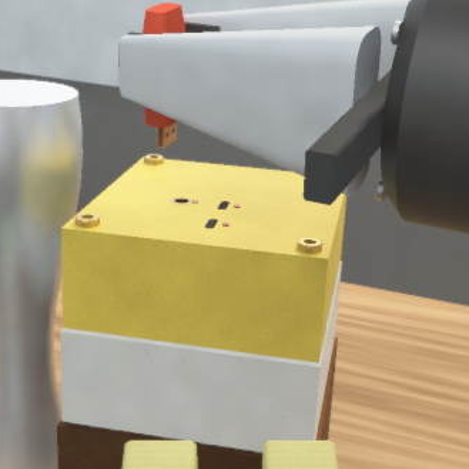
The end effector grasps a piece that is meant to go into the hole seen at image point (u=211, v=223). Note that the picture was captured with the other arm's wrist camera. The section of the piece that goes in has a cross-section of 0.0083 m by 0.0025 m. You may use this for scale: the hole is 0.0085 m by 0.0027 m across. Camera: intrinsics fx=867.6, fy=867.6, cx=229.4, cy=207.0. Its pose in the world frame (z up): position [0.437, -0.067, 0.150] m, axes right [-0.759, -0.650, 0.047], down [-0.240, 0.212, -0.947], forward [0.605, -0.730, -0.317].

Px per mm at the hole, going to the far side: 1.2

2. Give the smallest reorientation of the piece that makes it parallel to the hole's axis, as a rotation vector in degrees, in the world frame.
[7, 3, 0]

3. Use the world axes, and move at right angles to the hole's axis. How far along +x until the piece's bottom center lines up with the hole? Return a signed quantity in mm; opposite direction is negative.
-12
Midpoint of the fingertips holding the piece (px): (144, 54)
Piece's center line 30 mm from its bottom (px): (164, 36)

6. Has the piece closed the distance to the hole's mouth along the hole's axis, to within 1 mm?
No
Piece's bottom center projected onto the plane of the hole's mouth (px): (164, 218)

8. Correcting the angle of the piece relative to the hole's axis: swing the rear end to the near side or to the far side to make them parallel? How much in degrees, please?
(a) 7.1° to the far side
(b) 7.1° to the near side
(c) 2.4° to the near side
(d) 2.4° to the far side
a

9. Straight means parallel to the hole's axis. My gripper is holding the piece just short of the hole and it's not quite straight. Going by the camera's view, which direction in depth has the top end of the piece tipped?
Toward the camera

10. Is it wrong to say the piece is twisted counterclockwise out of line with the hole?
Yes

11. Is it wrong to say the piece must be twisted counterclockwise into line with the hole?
No

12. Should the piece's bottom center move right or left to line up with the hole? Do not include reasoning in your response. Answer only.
Right

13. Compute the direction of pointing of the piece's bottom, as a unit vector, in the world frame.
[0.06, -0.12, -0.99]
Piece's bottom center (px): (166, 143)
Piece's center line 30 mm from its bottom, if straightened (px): (169, 33)

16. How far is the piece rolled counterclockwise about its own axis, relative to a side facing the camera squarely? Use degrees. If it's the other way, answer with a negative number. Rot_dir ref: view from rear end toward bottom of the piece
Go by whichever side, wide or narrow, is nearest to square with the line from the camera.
-29.1

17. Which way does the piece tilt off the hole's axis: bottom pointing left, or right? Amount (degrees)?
Right, 2.2°

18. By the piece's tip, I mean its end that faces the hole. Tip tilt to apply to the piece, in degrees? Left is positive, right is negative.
+2.2°

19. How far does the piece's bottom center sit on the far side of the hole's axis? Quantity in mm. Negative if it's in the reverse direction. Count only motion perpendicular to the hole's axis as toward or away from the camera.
+3
